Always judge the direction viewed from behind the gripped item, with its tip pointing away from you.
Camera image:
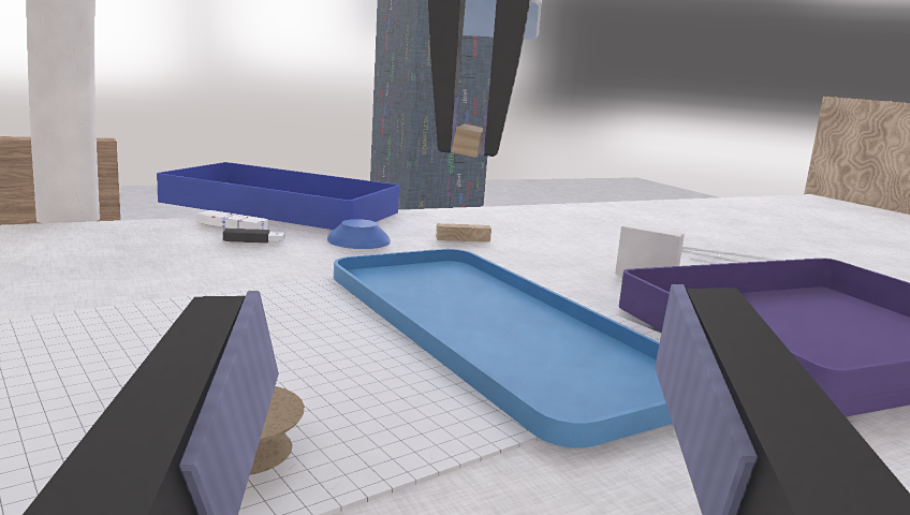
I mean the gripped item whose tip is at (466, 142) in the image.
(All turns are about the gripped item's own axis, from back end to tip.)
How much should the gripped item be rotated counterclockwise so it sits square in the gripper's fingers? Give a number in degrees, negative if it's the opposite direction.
-7
